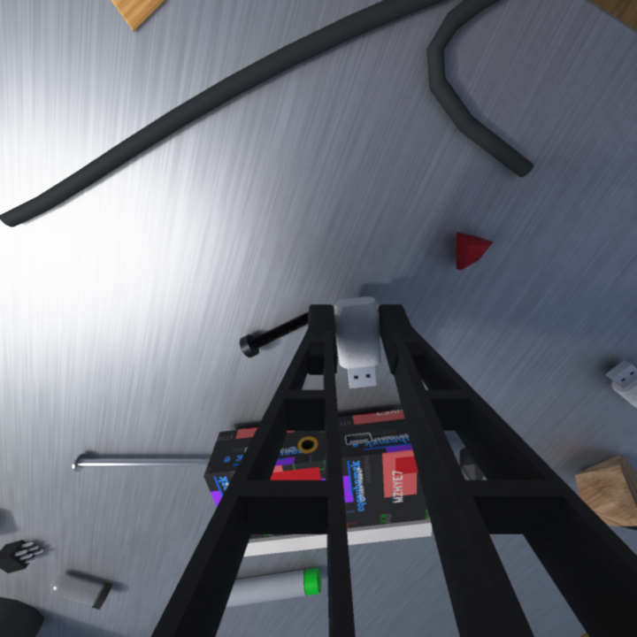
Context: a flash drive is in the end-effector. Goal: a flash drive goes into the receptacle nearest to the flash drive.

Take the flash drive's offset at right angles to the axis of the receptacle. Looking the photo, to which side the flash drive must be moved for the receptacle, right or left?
Left
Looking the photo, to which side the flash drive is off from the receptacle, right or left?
Right
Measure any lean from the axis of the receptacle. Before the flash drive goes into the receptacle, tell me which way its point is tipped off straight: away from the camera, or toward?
Toward
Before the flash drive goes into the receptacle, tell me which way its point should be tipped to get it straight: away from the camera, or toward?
Away
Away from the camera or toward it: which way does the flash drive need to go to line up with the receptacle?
away
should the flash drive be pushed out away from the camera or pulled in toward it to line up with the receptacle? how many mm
pushed out away from the camera, 3.8 mm
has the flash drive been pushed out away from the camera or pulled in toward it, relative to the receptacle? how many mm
pulled in toward the camera, 3.8 mm
